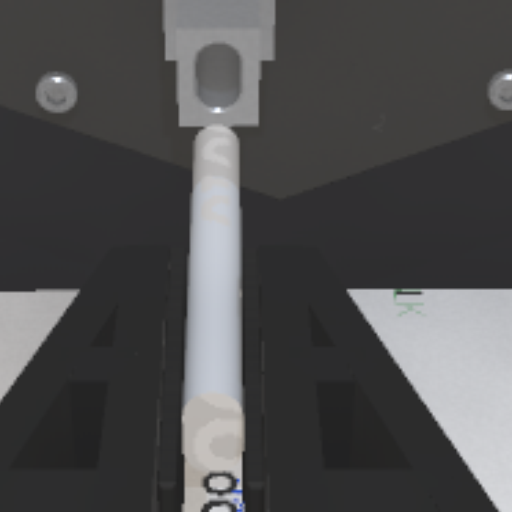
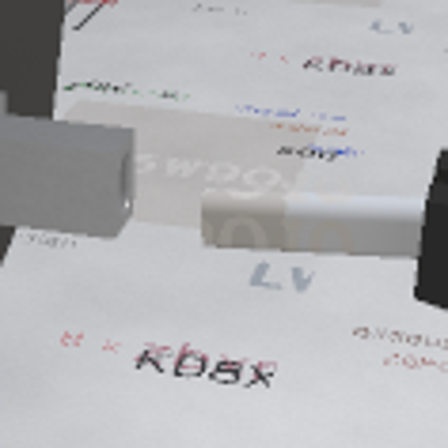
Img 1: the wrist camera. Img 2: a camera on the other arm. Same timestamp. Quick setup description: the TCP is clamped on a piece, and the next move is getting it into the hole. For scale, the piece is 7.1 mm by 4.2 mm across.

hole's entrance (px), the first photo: (218,78)
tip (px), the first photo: (216,159)
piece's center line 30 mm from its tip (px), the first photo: (213,354)
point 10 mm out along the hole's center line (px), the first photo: (218,133)
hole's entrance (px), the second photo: (125,184)
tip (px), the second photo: (205,217)
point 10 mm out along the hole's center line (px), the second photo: (209,194)
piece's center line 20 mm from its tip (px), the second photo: (381,226)
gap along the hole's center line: 10 mm
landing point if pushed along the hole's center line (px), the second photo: (124,207)
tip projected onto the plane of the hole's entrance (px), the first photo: (217,104)
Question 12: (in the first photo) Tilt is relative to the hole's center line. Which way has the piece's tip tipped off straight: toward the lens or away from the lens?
Away from the lens, by 5°.
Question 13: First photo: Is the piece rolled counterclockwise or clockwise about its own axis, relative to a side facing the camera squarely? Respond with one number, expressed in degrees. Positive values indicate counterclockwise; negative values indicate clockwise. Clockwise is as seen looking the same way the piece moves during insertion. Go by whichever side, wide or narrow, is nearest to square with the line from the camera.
+1
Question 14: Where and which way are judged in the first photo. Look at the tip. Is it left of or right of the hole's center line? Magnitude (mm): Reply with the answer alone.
0 mm
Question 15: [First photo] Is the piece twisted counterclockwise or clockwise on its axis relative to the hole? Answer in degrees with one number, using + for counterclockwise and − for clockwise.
0
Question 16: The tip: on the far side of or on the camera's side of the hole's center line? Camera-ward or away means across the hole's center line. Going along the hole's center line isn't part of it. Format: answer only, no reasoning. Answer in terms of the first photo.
far side
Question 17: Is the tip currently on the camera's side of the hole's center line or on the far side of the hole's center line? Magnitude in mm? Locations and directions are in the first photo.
far side, 3 mm
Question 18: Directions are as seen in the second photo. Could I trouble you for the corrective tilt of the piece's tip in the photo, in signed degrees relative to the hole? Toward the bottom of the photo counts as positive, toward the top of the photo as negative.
-4°
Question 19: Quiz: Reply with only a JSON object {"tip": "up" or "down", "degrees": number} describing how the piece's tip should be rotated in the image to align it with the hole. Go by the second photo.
{"tip": "up", "degrees": 4}
